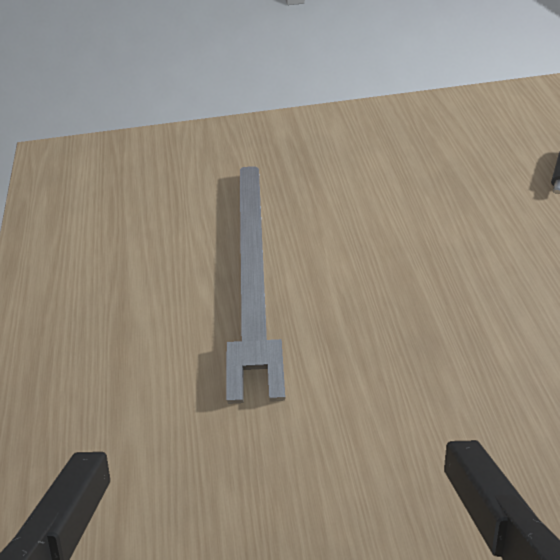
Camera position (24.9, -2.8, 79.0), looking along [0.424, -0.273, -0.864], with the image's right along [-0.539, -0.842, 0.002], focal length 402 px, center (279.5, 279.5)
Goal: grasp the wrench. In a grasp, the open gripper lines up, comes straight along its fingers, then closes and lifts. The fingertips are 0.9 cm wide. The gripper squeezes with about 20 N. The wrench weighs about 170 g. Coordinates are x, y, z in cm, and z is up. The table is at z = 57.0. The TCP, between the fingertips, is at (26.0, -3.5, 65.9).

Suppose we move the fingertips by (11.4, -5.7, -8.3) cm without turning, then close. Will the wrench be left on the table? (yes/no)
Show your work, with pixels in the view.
Open fingertips: (177, 260) and (335, 256)
Their height above the table: 0.6 cm
Way in: clear.
The fingers overlap it by 0.7 cm from their tips.
Width at the pads: 1.3 cm
Once gripped, the pads press on it head-on.
Weight: about 170 g
Center of mass: (252, 277)
The pads can hold that.
Answer: no

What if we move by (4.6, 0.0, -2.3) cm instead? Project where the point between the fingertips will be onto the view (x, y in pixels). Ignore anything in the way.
(216, 362)

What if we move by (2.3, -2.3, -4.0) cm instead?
(295, 390)

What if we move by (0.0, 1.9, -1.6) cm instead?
(227, 504)
